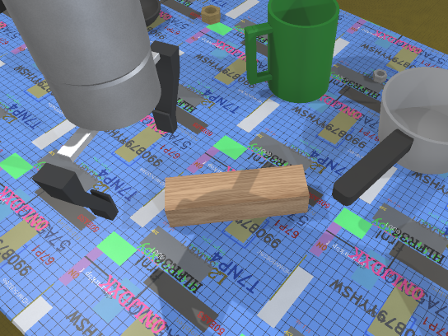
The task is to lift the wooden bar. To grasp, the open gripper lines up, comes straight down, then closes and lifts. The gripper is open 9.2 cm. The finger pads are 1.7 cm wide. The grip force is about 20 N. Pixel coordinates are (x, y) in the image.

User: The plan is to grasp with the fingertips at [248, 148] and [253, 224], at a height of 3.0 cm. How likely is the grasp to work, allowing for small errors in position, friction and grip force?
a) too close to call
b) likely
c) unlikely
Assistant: a
